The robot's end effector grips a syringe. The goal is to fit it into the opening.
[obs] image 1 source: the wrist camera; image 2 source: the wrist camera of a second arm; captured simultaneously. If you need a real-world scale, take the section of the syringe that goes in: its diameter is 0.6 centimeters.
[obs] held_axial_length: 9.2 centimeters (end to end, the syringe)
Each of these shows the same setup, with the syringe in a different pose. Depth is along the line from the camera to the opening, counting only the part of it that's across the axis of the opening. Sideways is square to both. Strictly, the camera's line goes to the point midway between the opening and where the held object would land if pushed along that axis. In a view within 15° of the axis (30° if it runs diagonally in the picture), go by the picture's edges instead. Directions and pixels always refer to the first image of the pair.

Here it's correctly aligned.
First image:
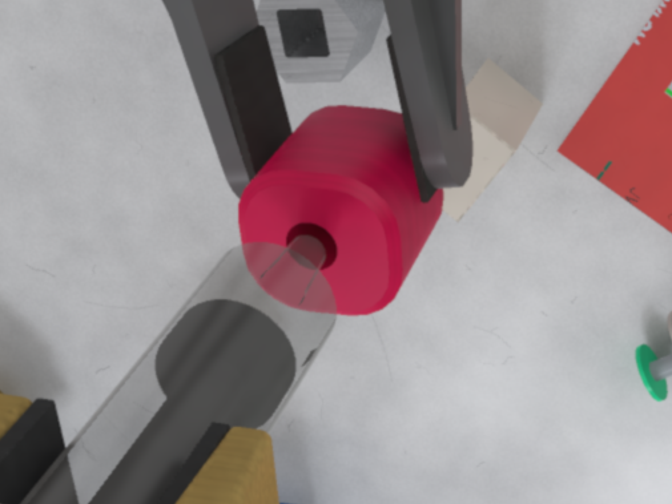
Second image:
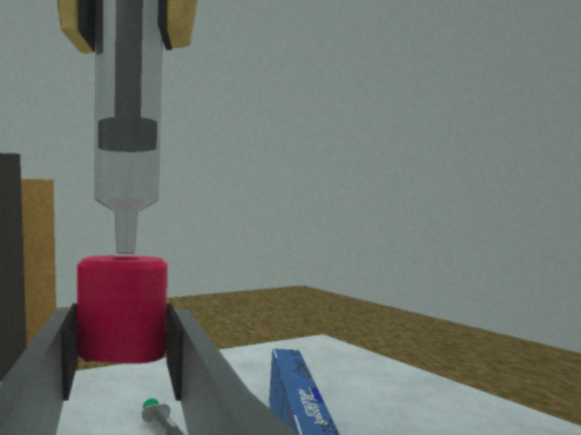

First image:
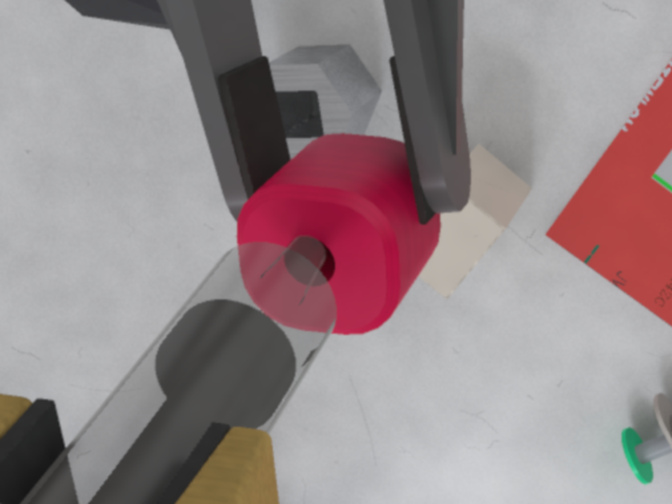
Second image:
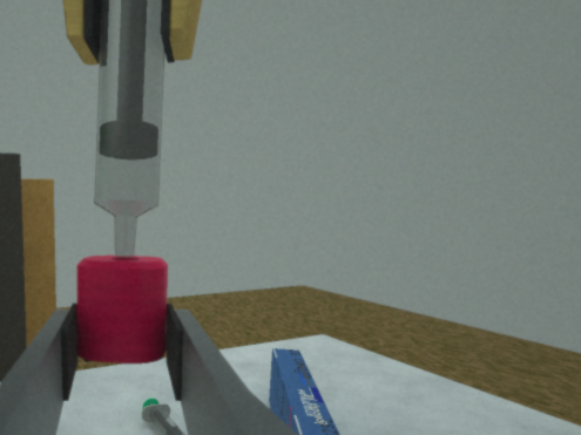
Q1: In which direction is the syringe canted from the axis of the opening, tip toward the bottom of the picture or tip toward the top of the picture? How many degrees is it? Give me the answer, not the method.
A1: 6° up
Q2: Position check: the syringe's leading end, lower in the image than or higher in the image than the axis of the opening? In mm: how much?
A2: 1.7 mm higher
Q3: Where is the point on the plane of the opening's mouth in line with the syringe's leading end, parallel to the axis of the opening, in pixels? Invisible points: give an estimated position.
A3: (309, 250)

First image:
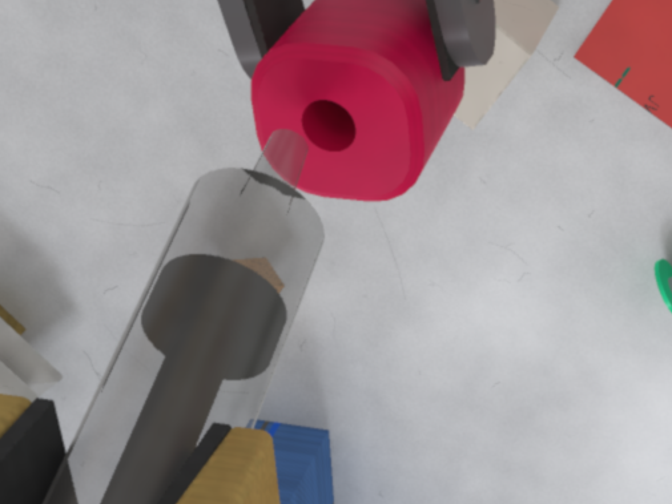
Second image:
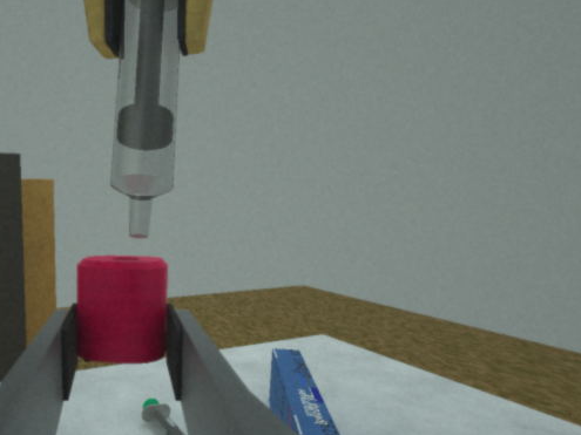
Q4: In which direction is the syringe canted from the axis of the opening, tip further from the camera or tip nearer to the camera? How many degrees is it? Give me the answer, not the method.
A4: 13° nearer
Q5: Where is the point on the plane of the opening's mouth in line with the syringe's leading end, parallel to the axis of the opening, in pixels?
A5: (304, 124)

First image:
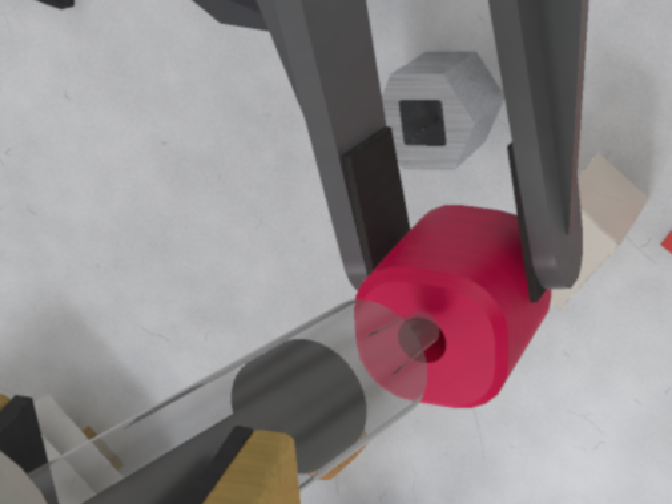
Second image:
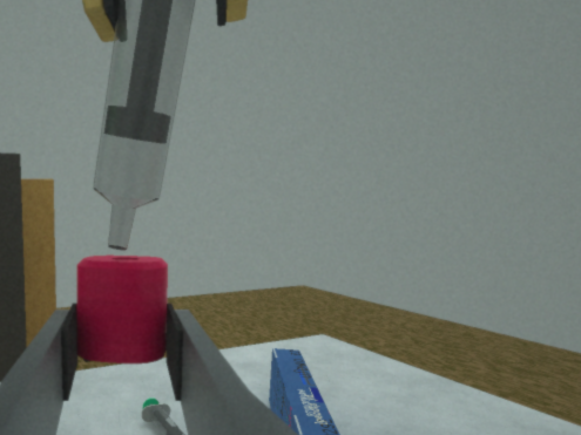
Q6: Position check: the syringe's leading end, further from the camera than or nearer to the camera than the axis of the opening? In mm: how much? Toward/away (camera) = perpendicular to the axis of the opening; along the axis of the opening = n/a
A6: 3.9 mm nearer
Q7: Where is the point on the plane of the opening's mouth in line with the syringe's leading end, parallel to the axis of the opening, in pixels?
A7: (431, 317)
